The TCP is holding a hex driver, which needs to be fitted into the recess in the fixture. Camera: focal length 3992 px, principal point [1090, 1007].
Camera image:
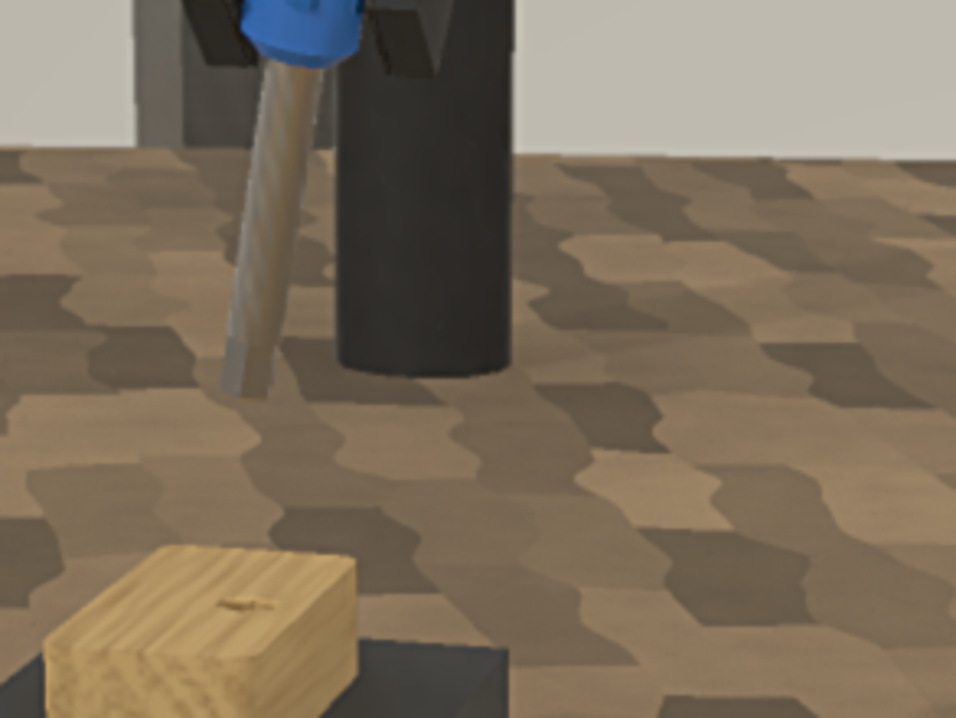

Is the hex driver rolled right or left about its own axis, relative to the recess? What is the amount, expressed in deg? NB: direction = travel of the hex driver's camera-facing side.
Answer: Hard to tell from this view: probably between 8° left and 20° right. A closer look or another angle would help.
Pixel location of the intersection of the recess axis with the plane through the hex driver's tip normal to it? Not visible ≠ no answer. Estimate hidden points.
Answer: [243, 387]
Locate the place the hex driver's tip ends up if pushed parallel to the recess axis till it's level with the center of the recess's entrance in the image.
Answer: [248, 610]
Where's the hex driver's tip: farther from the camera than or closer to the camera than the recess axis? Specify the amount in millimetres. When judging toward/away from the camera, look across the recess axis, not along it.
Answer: Unclear from this view: probably between 10.0 mm closer and 0.0 mm. I'd look again from closer, or from another side.
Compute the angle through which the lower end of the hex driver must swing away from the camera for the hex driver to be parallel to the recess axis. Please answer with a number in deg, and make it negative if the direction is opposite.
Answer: -10
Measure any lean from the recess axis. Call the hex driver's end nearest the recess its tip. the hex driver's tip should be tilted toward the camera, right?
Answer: yes
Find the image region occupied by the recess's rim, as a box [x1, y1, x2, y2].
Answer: [220, 597, 274, 610]
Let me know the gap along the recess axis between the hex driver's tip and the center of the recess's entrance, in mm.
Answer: 36.7 mm
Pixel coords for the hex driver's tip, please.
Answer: [245, 392]
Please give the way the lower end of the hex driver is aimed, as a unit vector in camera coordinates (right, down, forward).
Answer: [-0.24, 0.86, 0.45]
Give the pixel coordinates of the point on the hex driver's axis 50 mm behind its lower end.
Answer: [290, 100]
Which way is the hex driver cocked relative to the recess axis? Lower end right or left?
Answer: left
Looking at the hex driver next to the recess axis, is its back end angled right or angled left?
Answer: right
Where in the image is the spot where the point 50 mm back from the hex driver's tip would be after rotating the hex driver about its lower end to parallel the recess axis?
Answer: [240, 83]
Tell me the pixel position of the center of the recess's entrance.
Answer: [247, 603]
